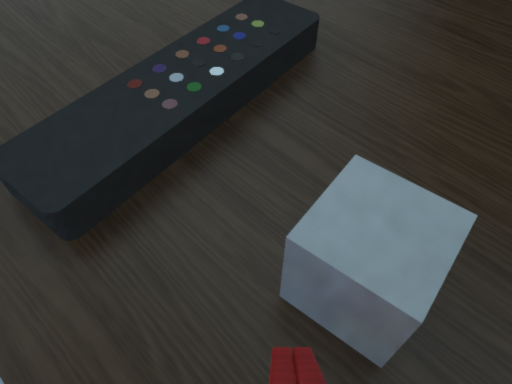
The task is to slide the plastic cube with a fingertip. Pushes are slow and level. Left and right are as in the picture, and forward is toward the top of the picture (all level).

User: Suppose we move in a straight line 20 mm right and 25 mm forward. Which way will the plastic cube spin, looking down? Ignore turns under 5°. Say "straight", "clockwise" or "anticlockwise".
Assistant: straight

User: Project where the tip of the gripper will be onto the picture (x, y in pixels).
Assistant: (349, 291)

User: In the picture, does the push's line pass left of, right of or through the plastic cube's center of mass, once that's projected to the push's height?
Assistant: Through it

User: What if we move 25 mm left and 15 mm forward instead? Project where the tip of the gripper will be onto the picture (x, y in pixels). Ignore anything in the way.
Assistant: (207, 321)

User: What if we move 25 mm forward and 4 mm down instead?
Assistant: (286, 298)
